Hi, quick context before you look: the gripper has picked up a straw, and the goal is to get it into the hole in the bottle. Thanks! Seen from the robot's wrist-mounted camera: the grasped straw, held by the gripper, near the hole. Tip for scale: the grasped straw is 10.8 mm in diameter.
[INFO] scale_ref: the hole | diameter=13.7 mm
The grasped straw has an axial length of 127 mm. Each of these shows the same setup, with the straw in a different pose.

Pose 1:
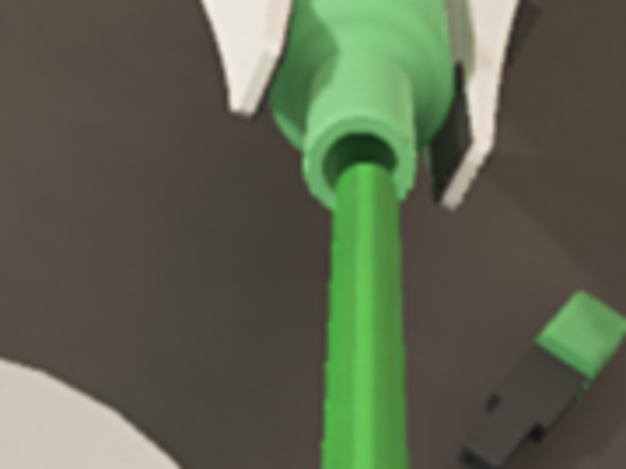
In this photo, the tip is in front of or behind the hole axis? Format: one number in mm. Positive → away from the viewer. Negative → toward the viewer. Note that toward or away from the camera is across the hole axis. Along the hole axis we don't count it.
0
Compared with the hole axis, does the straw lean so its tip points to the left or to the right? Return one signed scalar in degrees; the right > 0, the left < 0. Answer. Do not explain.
0
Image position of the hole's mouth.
[360, 167]
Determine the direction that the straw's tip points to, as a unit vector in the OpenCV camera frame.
[0.00, -0.66, 0.75]
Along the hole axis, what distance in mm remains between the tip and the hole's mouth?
10 mm

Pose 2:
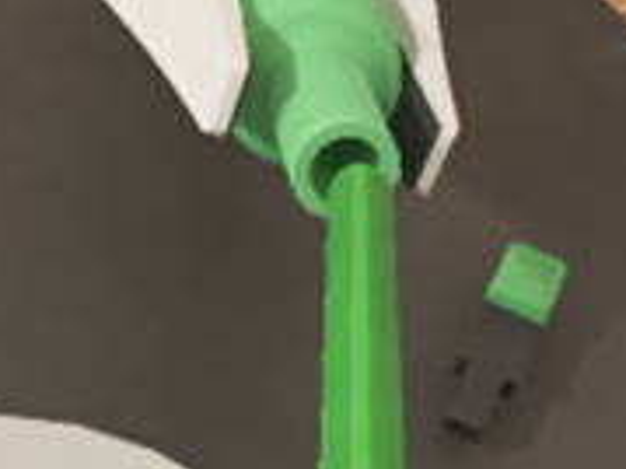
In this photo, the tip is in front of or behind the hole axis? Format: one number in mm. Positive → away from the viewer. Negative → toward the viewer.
-2
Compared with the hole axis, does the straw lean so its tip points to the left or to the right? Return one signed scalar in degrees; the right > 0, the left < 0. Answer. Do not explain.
9
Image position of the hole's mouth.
[346, 171]
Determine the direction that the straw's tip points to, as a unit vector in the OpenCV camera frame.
[-0.01, -0.66, 0.75]
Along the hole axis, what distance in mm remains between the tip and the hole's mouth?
13 mm

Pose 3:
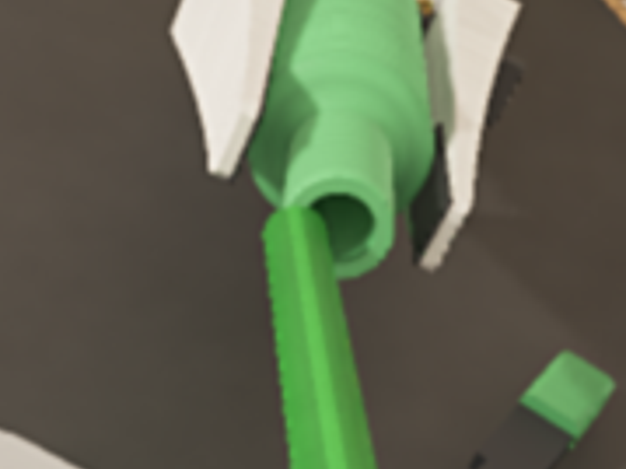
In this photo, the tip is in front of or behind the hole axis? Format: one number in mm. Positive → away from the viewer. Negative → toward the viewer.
1
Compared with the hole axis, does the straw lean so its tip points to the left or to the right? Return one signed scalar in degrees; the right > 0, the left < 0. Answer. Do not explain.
-6
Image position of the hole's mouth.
[338, 228]
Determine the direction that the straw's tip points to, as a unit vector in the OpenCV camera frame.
[-0.11, -0.60, 0.80]
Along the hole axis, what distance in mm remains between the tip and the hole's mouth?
2 mm

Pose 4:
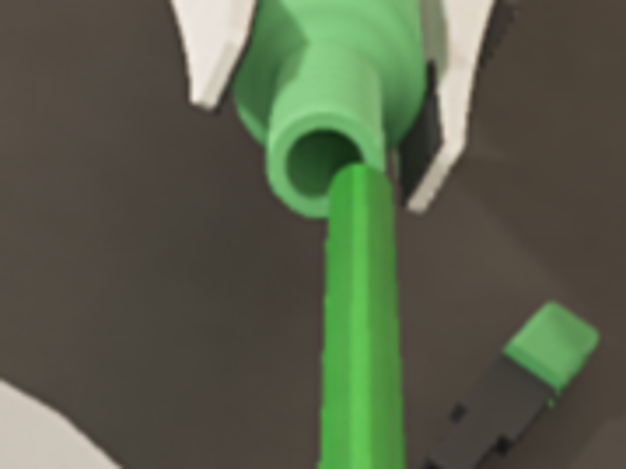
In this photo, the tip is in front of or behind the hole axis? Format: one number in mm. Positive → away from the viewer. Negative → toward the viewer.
5
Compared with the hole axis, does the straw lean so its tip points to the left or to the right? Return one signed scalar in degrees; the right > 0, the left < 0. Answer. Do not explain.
0
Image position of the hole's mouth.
[325, 166]
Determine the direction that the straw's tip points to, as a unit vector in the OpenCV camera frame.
[-0.01, -0.66, 0.75]
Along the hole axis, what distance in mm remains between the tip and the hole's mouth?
0 mm

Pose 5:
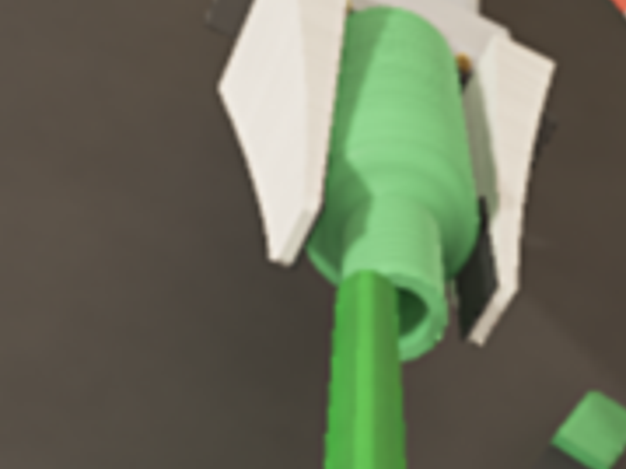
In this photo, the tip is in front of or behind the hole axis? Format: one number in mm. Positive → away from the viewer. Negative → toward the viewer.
-9
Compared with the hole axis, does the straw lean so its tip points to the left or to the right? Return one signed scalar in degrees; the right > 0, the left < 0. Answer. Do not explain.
0
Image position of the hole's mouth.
[394, 318]
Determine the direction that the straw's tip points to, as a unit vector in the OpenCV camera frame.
[0.00, -0.50, 0.87]
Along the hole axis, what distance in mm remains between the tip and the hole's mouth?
7 mm

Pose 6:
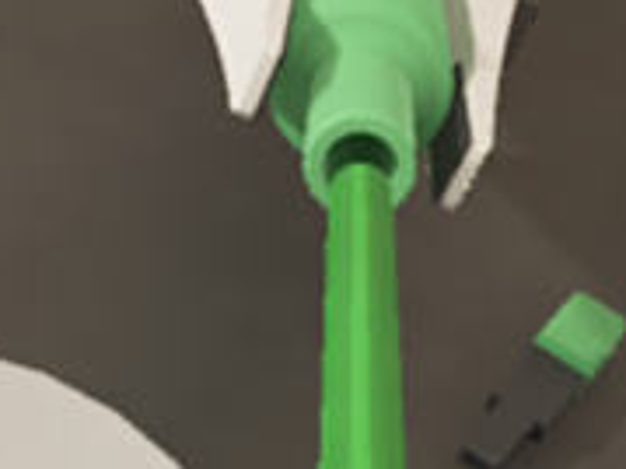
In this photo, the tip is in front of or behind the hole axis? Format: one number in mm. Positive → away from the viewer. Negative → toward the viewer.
0
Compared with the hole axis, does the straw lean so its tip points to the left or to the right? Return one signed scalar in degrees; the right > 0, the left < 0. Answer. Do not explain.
0
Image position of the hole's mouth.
[360, 168]
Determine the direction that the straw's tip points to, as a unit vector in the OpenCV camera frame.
[-0.01, -0.66, 0.75]
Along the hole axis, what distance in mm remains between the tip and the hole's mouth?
10 mm

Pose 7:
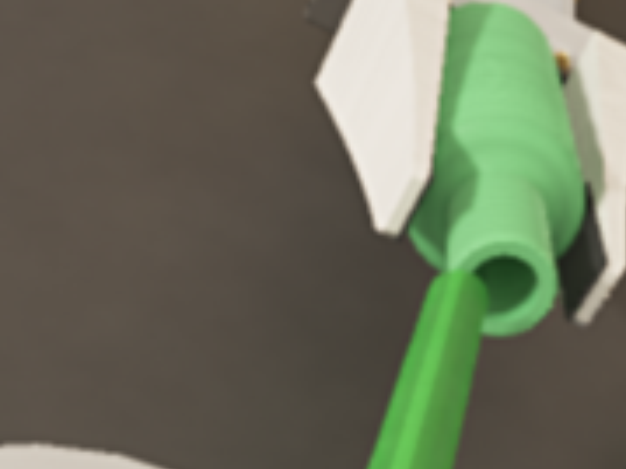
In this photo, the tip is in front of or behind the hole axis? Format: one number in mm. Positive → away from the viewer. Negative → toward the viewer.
-2
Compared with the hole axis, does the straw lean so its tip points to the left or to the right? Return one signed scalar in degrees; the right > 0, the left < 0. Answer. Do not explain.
6
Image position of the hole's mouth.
[502, 288]
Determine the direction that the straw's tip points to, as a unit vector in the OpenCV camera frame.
[0.15, -0.49, 0.86]
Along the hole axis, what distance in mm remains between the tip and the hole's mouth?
7 mm

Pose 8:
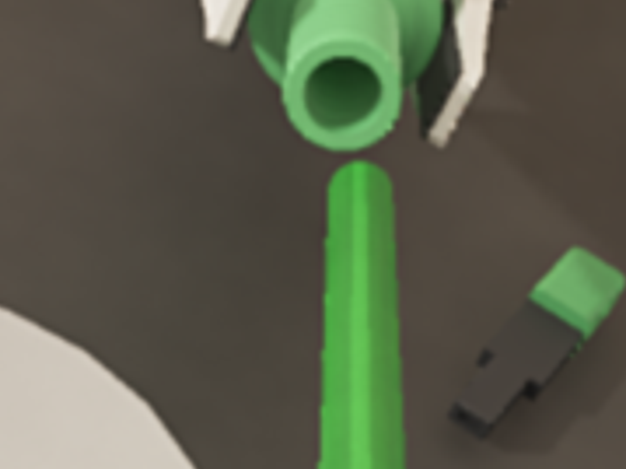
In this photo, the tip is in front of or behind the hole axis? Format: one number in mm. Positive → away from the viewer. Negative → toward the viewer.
14
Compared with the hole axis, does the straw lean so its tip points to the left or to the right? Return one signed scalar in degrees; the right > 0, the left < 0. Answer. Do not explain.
0
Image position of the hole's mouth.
[343, 96]
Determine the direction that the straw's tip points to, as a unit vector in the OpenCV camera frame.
[-0.01, -0.66, 0.75]
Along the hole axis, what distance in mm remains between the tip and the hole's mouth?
6 mm
